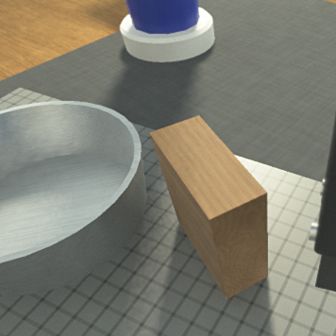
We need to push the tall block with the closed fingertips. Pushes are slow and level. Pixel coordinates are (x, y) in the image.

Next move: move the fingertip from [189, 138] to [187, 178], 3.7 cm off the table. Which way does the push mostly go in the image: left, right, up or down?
down

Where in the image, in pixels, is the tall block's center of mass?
[213, 209]

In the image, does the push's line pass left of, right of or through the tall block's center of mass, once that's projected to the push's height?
Left of it

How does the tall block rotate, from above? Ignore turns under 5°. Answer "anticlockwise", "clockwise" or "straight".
anticlockwise
